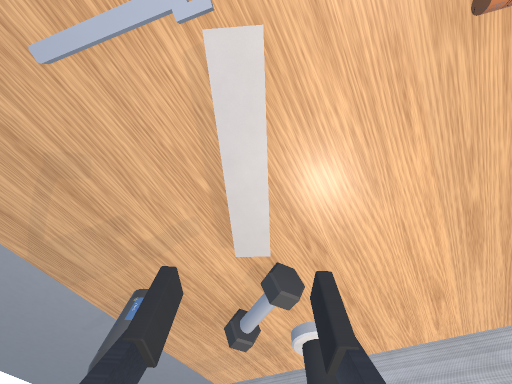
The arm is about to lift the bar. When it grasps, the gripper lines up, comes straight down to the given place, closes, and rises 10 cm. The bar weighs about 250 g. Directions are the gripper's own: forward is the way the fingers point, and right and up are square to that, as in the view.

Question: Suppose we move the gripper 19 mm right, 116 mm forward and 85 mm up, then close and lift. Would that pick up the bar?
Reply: No

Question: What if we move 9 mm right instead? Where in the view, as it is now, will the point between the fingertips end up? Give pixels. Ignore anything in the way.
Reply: (261, 283)

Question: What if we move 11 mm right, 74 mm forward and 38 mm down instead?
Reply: (262, 242)

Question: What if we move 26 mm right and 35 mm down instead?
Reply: (285, 318)

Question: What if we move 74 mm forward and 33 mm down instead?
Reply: (251, 239)

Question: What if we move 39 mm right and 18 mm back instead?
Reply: (319, 316)

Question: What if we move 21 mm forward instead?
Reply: (248, 256)

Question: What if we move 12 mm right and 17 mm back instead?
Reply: (266, 312)

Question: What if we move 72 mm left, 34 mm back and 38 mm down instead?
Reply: (108, 380)
